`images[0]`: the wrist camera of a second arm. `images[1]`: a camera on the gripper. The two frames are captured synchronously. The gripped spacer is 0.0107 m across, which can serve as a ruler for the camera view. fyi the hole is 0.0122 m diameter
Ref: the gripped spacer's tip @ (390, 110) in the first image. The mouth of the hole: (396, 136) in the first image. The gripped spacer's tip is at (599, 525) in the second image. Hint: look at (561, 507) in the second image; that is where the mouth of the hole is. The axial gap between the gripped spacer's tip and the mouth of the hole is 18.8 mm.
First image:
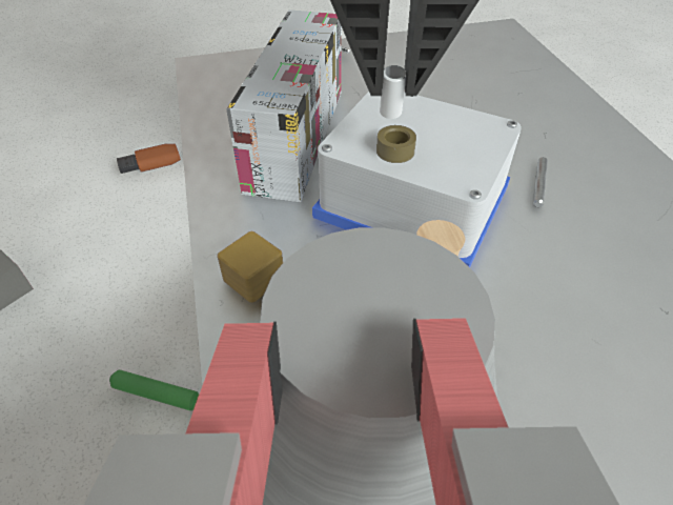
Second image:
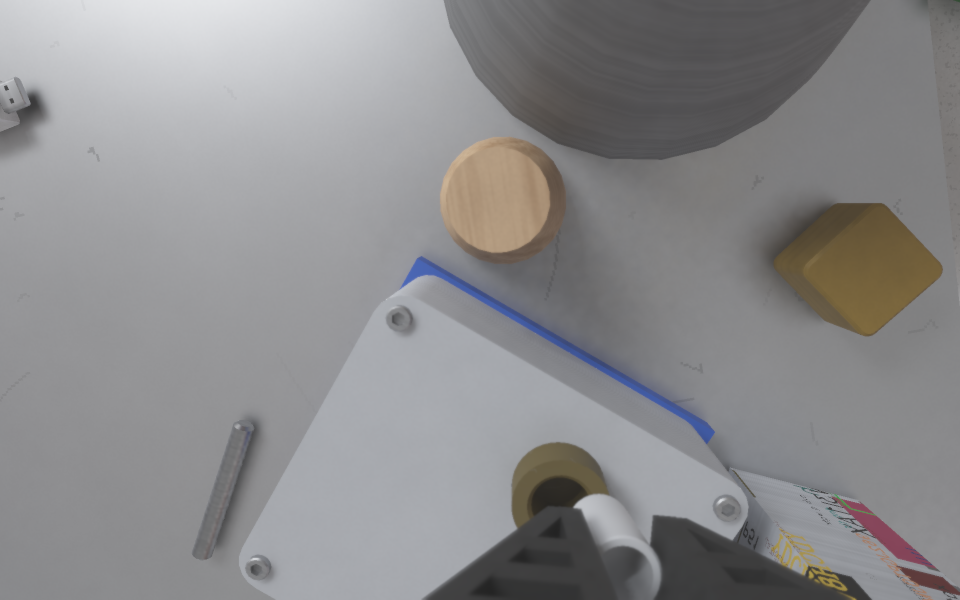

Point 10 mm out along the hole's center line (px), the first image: (398, 119)
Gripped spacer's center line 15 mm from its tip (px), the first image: (393, 86)
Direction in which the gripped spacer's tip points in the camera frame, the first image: [0.01, 0.52, 0.85]
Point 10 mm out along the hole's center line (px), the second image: (564, 532)
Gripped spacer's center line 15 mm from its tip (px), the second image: (614, 556)
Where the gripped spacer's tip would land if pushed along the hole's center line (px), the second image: (587, 479)
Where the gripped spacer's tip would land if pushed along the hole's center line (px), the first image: (388, 143)
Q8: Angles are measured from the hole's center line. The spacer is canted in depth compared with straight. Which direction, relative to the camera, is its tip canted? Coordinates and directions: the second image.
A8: Away from the camera
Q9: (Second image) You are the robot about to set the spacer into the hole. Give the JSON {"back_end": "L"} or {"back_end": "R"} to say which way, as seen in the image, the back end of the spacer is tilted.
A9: {"back_end": "R"}
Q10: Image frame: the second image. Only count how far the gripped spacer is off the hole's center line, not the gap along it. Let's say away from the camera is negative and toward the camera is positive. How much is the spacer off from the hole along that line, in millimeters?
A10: +5.1 mm
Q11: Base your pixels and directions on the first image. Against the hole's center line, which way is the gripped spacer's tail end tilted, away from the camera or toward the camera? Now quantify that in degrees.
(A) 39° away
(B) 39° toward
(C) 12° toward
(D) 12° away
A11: C
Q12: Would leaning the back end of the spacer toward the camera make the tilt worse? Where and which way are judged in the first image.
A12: Yes
